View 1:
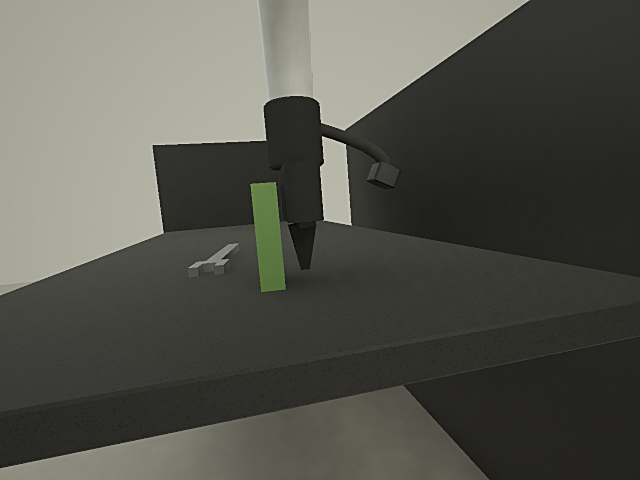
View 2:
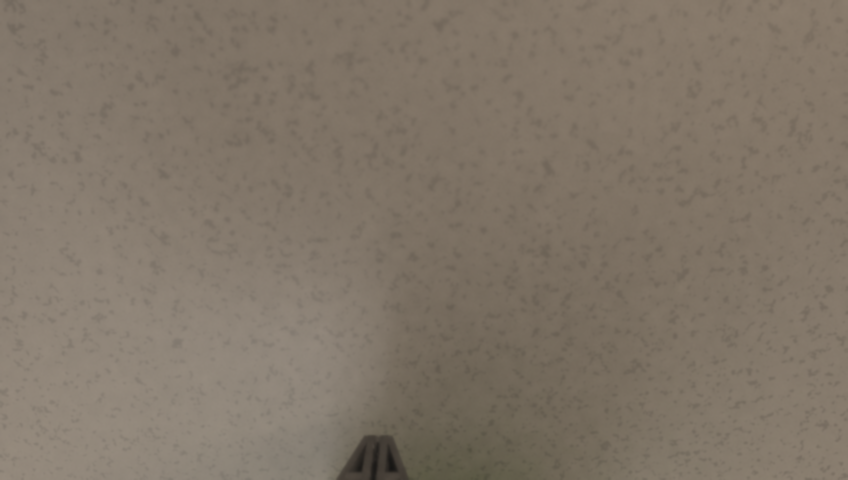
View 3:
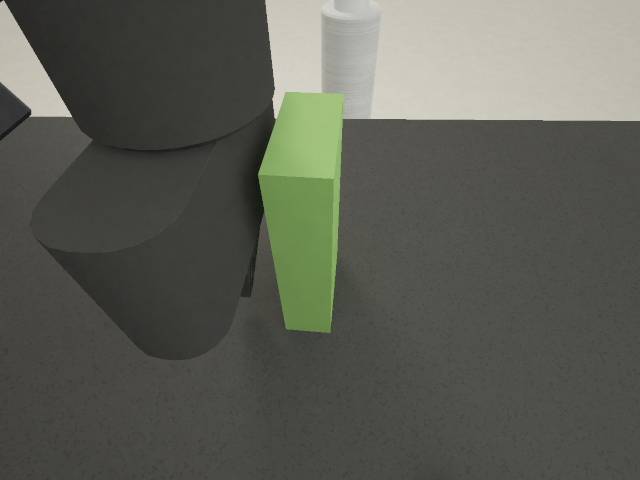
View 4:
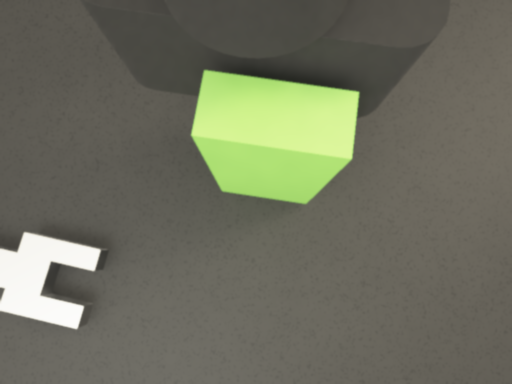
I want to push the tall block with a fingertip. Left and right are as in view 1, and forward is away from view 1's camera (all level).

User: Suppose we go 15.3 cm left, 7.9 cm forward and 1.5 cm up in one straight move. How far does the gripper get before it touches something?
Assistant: About 1.2 cm
